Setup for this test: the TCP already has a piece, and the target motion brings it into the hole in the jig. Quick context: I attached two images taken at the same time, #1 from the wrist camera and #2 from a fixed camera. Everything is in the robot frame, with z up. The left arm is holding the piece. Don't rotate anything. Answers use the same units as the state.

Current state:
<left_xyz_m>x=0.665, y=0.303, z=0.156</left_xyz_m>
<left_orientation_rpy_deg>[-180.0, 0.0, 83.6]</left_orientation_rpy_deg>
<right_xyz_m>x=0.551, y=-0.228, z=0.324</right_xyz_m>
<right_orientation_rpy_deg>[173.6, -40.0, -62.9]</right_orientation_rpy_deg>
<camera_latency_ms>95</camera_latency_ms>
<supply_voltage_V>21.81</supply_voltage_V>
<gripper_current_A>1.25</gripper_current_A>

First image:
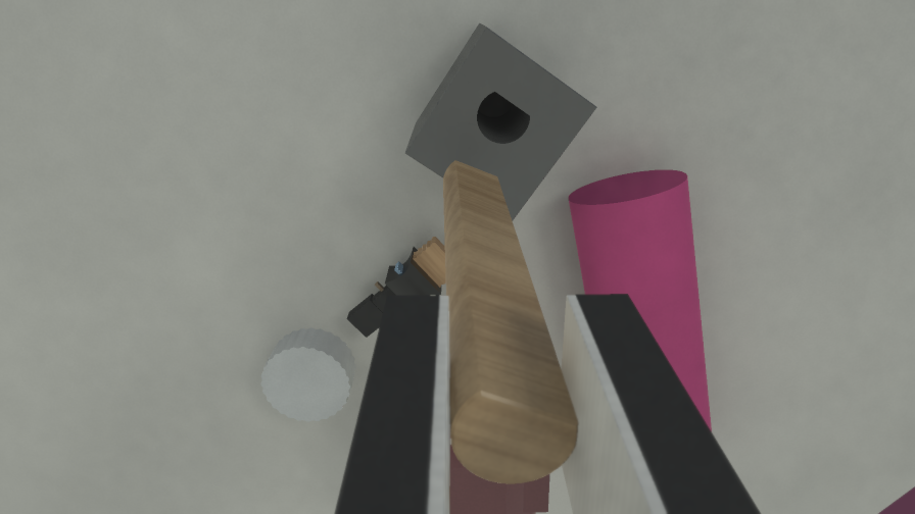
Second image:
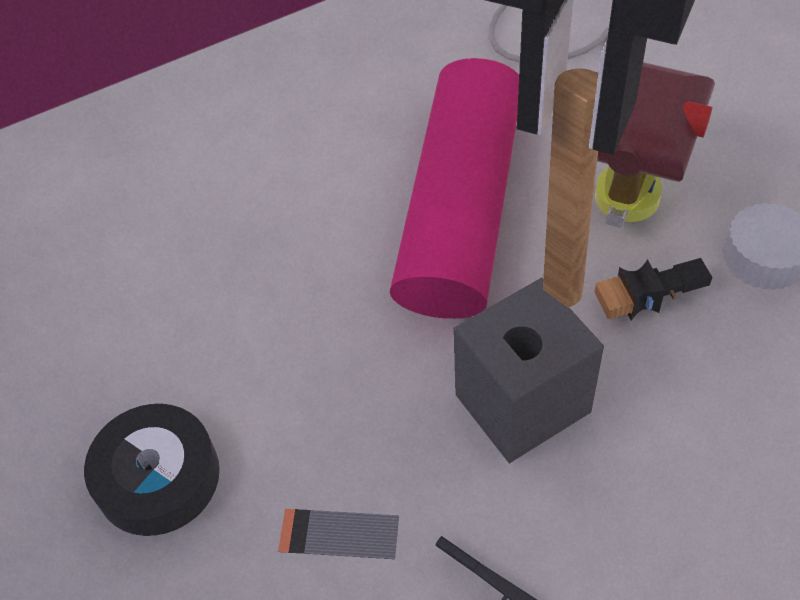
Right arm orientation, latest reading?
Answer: [173.6, -40.0, -62.9]
